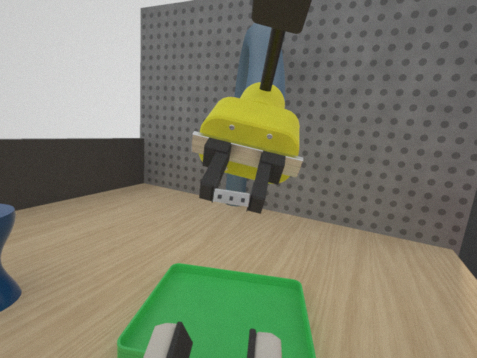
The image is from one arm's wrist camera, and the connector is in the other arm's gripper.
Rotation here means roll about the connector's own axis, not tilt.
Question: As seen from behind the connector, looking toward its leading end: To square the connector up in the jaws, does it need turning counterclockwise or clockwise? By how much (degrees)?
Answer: 5° counterclockwise
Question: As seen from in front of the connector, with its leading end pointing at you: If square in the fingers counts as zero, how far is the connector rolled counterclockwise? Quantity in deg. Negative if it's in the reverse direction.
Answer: 5
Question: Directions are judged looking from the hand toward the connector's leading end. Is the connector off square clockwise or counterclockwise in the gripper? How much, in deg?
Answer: 5° clockwise
